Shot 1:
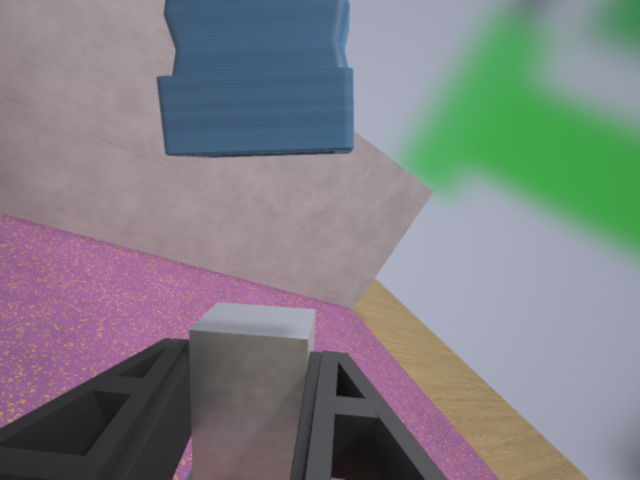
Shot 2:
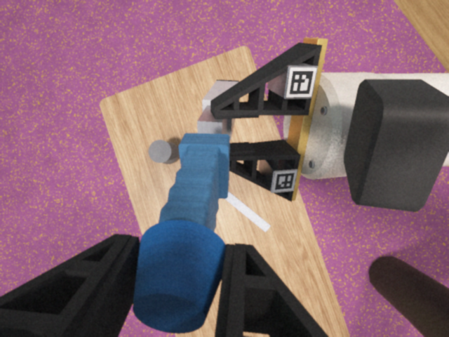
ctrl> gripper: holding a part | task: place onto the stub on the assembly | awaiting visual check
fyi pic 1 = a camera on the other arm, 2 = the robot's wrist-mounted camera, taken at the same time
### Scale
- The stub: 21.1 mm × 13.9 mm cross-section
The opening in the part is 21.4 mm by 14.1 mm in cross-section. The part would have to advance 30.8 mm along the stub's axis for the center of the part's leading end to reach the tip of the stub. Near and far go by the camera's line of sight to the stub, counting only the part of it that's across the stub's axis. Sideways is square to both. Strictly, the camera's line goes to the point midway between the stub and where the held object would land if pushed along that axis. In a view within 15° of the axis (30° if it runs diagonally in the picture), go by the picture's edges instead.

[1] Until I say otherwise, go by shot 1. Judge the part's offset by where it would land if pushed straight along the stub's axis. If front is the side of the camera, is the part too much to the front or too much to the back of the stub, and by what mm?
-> Too much to the front, 4.5 mm.
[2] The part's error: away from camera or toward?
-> Toward the camera.
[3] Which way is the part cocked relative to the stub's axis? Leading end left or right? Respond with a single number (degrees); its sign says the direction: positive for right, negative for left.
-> 4
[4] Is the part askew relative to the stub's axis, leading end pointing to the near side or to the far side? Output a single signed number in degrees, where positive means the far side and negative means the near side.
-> 1
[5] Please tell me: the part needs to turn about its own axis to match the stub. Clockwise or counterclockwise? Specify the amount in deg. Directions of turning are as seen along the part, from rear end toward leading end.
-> Clockwise, 1°
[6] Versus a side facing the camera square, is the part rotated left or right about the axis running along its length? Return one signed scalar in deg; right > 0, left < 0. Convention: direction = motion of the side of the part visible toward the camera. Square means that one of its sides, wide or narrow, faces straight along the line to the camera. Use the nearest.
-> -11
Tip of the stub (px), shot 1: (257, 318)
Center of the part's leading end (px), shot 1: (270, 154)
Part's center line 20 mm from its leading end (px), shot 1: (262, 21)
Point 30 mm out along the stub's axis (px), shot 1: (260, 159)
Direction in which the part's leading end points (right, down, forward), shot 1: [0.03, 0.98, 0.21]
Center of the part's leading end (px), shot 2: (207, 160)
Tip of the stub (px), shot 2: (209, 139)
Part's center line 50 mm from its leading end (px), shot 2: (185, 249)
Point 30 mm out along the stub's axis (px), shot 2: (199, 164)
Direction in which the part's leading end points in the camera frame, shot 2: [0.07, -0.54, 0.84]
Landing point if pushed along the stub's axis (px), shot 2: (216, 135)
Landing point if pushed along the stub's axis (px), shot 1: (267, 328)
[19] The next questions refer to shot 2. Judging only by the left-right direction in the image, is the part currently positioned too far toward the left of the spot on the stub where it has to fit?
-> No
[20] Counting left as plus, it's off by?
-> -2.8 mm
